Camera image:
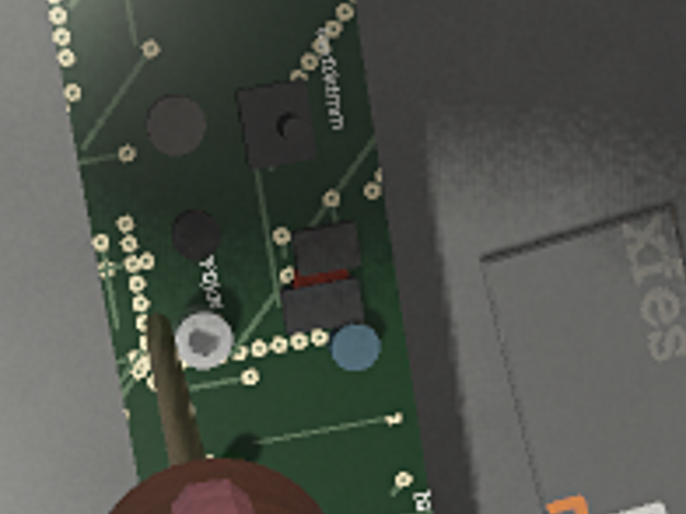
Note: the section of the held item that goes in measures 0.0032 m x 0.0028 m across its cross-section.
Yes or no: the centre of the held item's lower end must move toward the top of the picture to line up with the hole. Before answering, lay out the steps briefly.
Tip at (157, 324), hole at (203, 340)
Gap along the axis ≈ 13.6 mm
Pushed straight in, it lands at (150, 301)
Its miss has a component of 39.3 px toward the top of the picture
Scale that way ≈ 8.03 px/mm
Offset = 39.3 / 8.03 = 4.9 mm
Answer: No

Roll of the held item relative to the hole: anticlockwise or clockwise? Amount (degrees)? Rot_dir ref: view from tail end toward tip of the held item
Can't tell exactly from this view: somewhere between 34° clockwise and 1° clockwise. I'd look again from closer, or from another side.

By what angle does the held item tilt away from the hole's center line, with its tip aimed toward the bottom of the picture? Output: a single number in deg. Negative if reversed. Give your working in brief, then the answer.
Tip at (157, 324)
50 mm back along its center line: (192, 480)
If it were straight, that would be at (193, 447)
The difference has a component of 32.9 px toward the bottom of the picture
At about 11.51 px/mm, that's 32.9 / 11.51 = 2.9 mm
Its tail end leans asin(2.9 / 50) = 3° that way, so its tip points toward the top of the picture
Answer: -3

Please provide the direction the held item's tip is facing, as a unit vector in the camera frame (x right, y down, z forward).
[-0.02, -0.25, 0.97]

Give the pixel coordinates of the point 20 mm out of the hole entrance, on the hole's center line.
(220, 379)

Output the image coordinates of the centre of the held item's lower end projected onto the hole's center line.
(214, 366)
